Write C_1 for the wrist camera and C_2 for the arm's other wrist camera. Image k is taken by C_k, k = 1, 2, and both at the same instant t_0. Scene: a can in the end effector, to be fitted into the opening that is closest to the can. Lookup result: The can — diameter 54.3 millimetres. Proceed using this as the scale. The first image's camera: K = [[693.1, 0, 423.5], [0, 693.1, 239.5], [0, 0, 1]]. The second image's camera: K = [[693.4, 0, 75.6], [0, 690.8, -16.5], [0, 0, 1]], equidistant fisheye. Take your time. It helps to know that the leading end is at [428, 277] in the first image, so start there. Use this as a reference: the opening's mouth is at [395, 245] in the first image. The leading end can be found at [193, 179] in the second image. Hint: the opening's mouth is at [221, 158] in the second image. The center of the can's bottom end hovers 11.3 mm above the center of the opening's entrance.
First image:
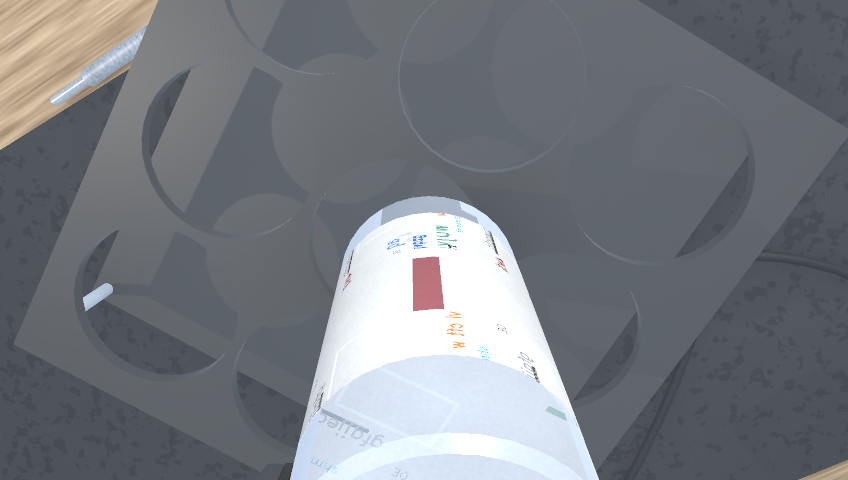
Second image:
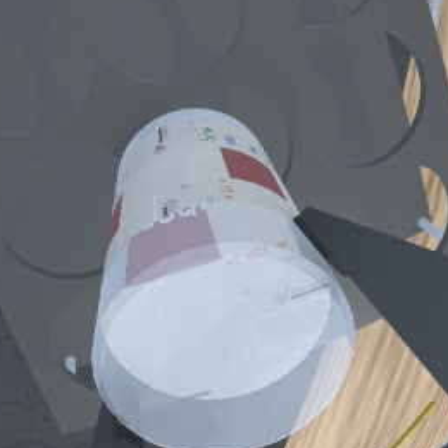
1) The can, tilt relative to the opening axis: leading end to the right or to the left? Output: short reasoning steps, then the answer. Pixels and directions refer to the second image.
Leading end at [193, 179]
50 mm back along its center line: [203, 234]
If it were straight, that would be at [222, 232]
The difference has a component of 18.8 px to the left
At about 3.36 px/mm, that's 18.8 / 3.36 = 5.6 mm
Its rear end leans asin(5.6 / 50) = 6° that way, so its leading end points to the right
Answer: right

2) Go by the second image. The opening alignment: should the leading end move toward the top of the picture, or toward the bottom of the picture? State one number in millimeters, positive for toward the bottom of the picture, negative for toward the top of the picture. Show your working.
Leading end at [193, 179], opening at [221, 158]
Gap along the axis ≈ 11.3 mm
Pushed straight in, it lands at [187, 170]
Its miss has a component of 10.8 px toward the bottom of the picture
Scale that way ≈ 2.52 px/mm
Offset = 10.8 / 2.52 = 4.3 mm
Answer: -4.3

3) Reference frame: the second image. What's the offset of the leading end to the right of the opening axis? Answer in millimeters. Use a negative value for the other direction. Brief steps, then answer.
Leading end at [193, 179], opening at [221, 158]
Gap along the axis ≈ 11.3 mm
Pushed straight in, it lands at [187, 170]
Its miss has a component of 33.2 px to the left
Scale that way ≈ 2.61 px/mm
Offset = 33.2 / 2.61 = 12.7 mm
Answer: -12.7

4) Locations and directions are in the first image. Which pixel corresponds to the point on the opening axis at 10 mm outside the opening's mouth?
[392, 254]

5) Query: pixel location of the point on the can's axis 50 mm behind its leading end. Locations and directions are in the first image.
[433, 359]

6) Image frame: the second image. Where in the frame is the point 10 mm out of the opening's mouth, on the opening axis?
[227, 166]

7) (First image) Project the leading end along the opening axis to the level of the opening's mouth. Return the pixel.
[430, 266]

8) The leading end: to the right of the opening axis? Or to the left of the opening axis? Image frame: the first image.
right

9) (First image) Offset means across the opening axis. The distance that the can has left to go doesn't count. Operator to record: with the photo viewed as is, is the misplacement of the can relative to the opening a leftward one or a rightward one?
Rightward

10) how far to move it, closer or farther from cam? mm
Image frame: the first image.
closer, 3.9 mm

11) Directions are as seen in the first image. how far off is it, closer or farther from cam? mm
farther, 3.9 mm
